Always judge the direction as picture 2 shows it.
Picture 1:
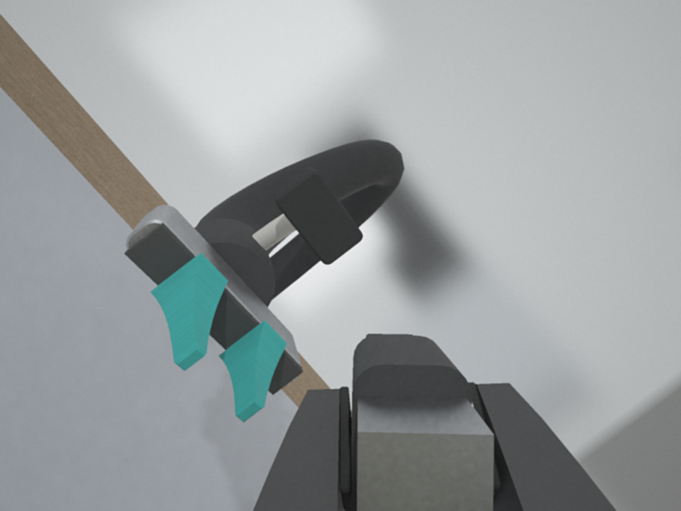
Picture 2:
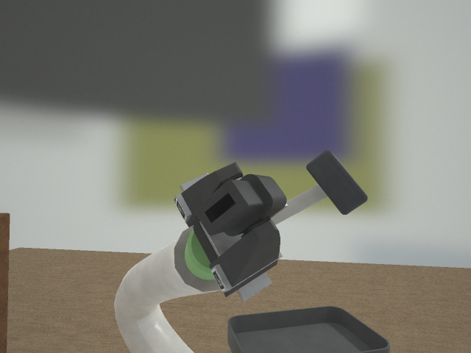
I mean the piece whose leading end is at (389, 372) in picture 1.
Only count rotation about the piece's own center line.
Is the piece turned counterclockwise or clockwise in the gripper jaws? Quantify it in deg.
Counterclockwise, 3 degrees

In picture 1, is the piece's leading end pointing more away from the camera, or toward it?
Away
